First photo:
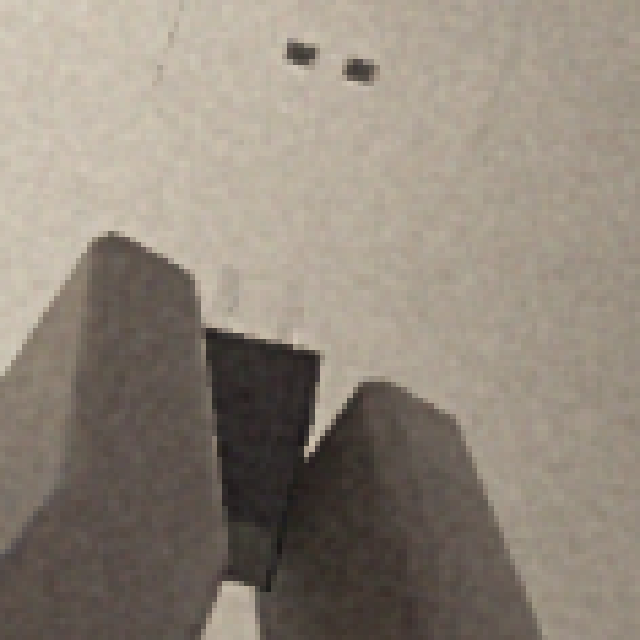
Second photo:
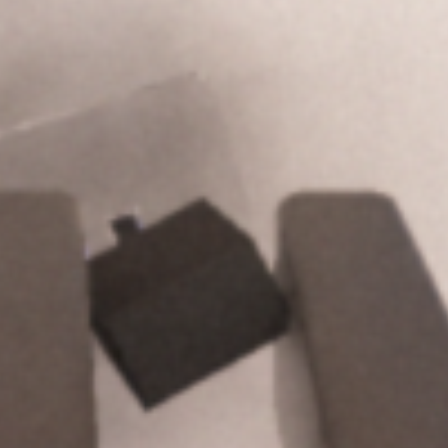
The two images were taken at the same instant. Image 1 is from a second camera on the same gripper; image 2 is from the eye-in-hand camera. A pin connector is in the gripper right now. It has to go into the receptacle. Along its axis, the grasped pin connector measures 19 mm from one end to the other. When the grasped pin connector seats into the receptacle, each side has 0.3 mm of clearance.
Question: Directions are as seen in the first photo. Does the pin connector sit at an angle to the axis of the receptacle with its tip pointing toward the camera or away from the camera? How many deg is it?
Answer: Away, 1°
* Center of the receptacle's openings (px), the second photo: x=97, y=238

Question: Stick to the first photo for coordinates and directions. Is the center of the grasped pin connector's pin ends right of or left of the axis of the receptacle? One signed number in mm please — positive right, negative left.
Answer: -2
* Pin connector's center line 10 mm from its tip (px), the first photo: x=228, y=408
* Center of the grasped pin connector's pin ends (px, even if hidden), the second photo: x=131, y=249

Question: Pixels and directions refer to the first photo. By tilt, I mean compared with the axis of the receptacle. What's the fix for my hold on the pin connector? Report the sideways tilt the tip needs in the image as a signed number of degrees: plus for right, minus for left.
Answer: -5°

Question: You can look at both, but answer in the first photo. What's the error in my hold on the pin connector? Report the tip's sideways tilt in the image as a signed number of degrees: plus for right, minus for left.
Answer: 5°
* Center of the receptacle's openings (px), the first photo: x=329, y=64
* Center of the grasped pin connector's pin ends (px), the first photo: x=264, y=282

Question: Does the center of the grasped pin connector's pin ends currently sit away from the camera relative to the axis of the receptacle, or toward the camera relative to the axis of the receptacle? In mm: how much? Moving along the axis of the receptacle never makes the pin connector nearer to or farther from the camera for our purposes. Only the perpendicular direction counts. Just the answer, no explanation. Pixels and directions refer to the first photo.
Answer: Away, 2 mm
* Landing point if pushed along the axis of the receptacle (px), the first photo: x=293, y=91

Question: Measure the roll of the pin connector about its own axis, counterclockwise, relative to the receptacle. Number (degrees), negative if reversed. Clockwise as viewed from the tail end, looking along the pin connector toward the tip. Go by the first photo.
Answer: +10
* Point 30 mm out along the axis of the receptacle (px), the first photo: x=281, y=425

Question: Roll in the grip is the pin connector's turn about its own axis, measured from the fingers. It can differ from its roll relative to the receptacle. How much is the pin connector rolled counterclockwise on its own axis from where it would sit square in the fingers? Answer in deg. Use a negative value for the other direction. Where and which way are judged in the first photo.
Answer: +27
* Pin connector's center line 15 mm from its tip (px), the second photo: x=183, y=307
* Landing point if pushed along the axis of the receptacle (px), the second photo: x=108, y=189
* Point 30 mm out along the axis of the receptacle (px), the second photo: x=140, y=366
